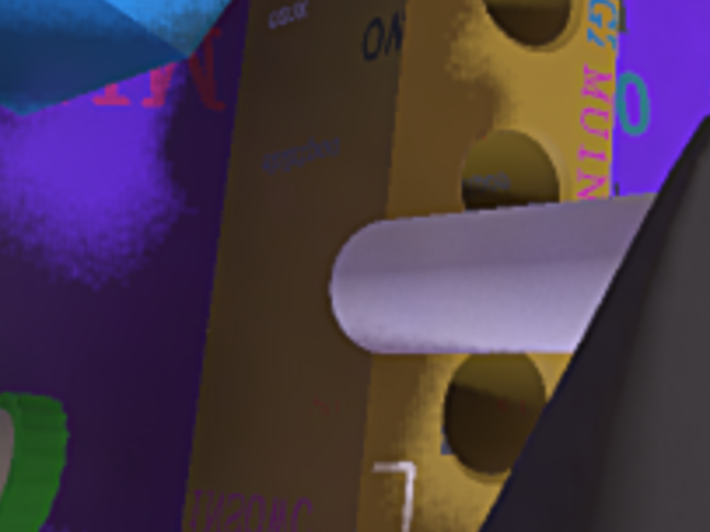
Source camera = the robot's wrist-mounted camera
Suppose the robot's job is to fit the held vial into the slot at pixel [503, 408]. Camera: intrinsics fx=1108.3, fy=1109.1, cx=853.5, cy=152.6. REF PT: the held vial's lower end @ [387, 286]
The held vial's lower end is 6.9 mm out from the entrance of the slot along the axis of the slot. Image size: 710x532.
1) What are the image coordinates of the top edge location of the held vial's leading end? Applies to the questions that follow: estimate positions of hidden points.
[389, 227]
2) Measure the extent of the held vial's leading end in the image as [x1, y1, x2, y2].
[332, 227, 437, 346]
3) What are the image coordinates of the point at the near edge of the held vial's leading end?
[333, 286]
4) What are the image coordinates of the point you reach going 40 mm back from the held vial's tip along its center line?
[593, 274]
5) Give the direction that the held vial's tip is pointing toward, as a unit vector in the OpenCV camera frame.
[-0.85, 0.10, 0.52]
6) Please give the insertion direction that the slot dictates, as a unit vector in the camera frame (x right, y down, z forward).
[-0.83, 0.13, 0.55]
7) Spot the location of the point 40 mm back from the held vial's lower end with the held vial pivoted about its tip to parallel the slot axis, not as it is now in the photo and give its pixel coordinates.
[583, 266]
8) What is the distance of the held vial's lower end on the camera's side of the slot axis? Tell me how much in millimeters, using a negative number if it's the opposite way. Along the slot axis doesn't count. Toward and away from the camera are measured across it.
25.5
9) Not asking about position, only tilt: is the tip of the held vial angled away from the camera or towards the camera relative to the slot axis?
towards
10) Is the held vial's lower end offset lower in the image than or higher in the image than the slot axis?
higher
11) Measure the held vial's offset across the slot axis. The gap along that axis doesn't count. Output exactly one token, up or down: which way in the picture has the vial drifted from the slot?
up
